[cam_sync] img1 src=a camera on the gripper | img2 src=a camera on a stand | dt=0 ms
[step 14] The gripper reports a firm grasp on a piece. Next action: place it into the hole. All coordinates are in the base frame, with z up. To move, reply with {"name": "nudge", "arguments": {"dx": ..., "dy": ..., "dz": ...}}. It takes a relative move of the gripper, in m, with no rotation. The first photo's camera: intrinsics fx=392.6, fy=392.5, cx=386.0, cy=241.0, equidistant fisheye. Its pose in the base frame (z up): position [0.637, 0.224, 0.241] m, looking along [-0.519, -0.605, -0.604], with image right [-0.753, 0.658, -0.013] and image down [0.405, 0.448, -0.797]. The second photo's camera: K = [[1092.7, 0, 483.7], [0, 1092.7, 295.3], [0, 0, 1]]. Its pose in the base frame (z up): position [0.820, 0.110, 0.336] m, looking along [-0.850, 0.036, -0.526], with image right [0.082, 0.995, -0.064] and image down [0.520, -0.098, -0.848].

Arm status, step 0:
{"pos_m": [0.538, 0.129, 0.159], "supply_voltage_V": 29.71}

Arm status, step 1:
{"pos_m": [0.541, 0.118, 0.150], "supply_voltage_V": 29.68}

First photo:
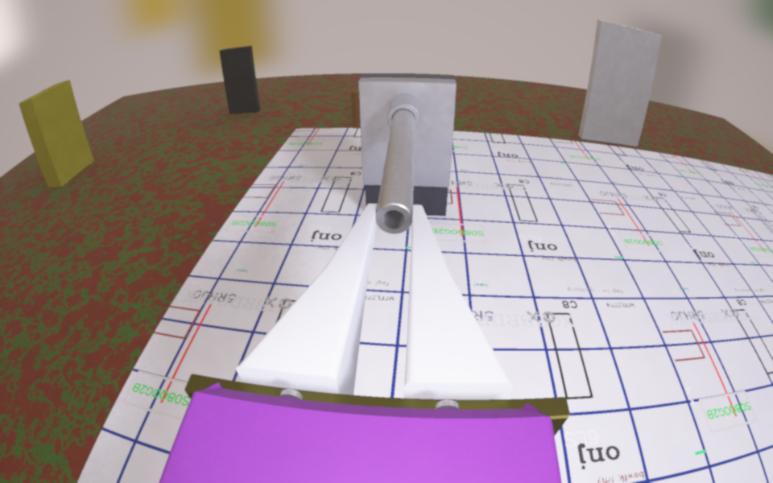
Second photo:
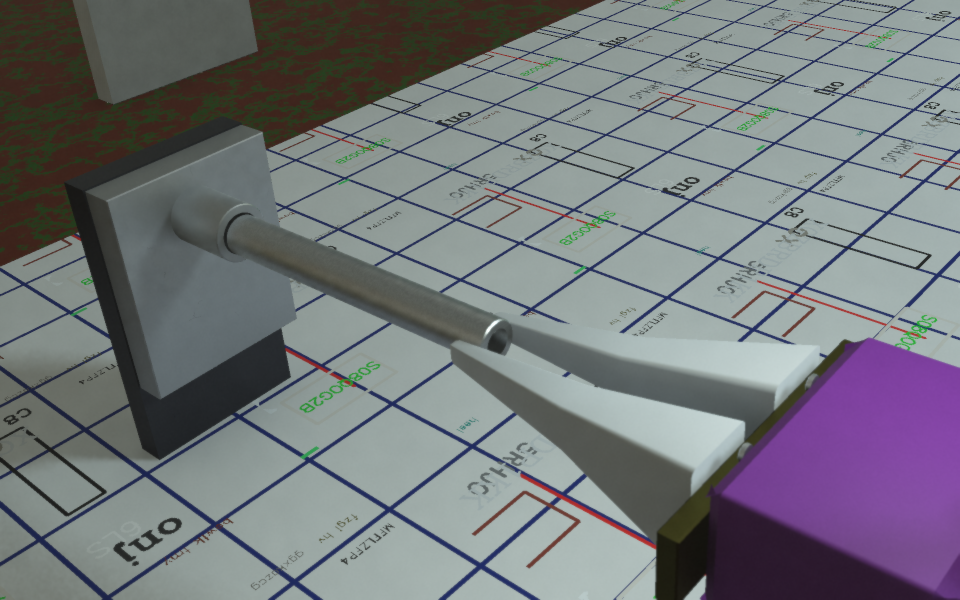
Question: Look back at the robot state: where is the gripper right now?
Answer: [0.541, 0.118, 0.150]
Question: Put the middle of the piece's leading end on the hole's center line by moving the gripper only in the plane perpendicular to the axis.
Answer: {"name": "nudge", "arguments": {"dx": 0.000, "dy": 0.000, "dz": 0.000}}
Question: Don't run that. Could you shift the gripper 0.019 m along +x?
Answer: {"name": "nudge", "arguments": {"dx": 0.019, "dy": 0.000, "dz": 0.000}}
